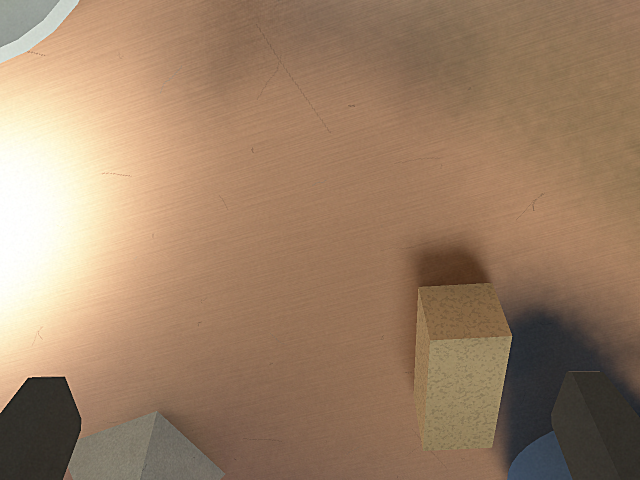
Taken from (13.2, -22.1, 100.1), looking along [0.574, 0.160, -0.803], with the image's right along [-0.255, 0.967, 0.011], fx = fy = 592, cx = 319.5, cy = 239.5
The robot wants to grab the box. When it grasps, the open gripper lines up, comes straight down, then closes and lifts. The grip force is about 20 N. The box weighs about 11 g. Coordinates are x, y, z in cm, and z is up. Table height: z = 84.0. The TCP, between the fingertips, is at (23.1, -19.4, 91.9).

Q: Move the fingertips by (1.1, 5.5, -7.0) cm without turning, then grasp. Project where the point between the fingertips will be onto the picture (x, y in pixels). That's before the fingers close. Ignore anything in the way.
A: (465, 274)

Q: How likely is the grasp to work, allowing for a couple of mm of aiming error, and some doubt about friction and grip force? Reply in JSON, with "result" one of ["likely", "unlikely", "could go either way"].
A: {"result": "unlikely"}

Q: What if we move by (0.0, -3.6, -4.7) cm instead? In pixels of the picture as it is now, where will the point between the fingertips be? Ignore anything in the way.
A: (187, 232)

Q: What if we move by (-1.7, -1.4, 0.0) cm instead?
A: (271, 328)

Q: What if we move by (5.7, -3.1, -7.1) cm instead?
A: (191, 321)

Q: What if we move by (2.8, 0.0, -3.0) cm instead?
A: (291, 372)
